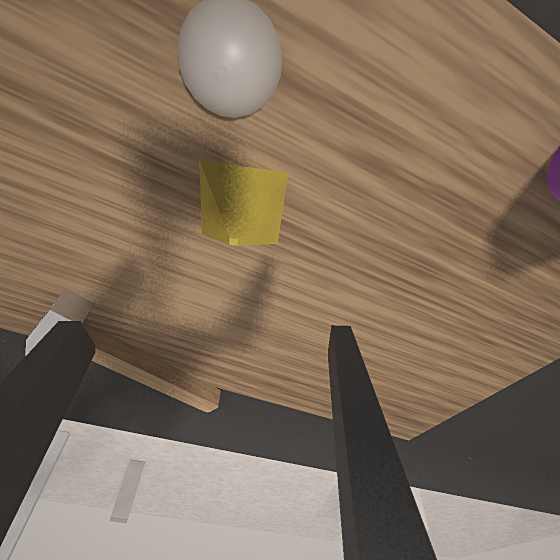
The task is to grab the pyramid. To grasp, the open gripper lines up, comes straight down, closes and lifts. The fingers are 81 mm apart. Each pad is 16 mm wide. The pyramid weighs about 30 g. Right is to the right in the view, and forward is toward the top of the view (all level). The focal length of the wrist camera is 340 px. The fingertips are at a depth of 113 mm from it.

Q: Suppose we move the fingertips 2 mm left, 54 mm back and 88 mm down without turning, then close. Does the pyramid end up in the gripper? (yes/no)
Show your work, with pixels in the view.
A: Open fingertips: (180, 279) and (307, 280)
Their height above the table: 22 mm
Way in: clear.
Between the pads: nothing. They close 19 mm to the side of it.
Answer: no

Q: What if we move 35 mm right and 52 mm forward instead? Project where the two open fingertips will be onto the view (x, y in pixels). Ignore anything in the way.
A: (151, 193) and (508, 195)

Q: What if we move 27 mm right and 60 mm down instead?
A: (203, 234) and (378, 235)
